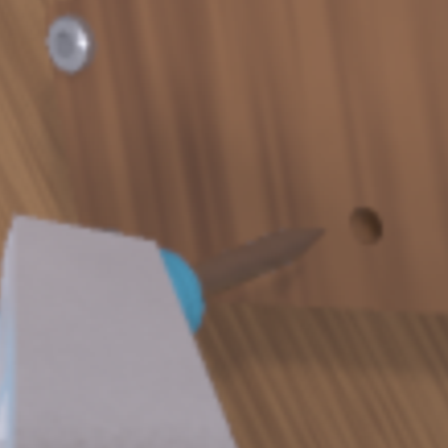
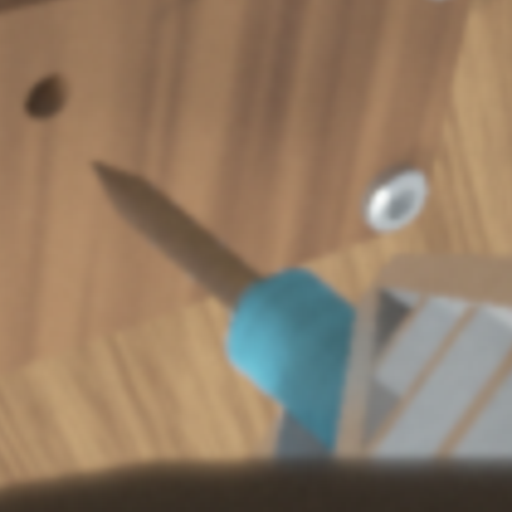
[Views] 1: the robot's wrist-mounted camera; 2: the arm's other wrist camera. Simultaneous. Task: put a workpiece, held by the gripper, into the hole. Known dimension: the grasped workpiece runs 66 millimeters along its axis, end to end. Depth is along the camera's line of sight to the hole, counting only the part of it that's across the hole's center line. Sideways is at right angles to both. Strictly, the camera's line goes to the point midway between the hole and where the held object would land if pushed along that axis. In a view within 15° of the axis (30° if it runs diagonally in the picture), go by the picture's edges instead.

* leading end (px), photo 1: (323, 230)
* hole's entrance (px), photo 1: (365, 226)
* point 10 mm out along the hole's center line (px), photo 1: (306, 249)
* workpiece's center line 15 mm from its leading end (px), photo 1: (222, 272)
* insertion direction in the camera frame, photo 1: [0.73, -0.21, 0.65]
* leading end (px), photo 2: (93, 163)
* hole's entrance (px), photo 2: (48, 97)
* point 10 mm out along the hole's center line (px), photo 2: (117, 165)
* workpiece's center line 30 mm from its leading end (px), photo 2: (345, 378)
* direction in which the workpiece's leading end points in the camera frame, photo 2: [-0.66, -0.52, 0.54]
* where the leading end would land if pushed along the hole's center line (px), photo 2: (42, 112)
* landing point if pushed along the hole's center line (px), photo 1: (367, 214)
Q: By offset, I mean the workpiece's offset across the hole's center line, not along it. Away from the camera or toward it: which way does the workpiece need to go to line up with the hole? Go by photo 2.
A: toward
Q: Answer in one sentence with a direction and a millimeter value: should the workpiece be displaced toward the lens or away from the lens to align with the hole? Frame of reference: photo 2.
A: It should be displaced 1 mm toward the lens.
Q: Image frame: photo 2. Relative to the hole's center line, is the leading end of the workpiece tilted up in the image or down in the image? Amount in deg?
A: down, 3°
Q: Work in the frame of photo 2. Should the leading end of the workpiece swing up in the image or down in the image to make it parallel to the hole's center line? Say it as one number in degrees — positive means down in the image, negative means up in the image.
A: -3
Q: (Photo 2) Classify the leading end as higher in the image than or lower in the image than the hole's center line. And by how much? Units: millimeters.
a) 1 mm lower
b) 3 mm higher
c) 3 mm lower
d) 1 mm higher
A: a
